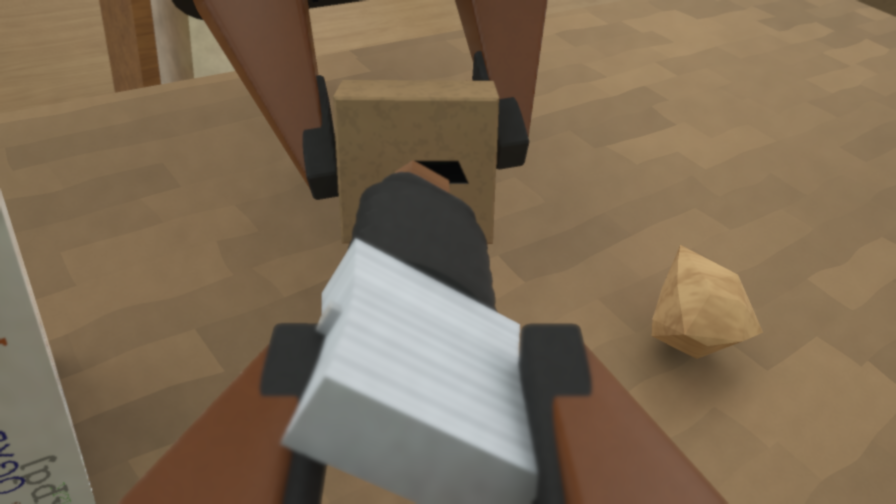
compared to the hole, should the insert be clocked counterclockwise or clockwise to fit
counterclockwise
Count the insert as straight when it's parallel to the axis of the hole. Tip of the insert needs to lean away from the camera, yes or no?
Yes
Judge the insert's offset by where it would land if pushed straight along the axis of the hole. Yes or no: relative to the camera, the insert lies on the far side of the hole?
No
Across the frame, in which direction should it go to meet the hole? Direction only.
right
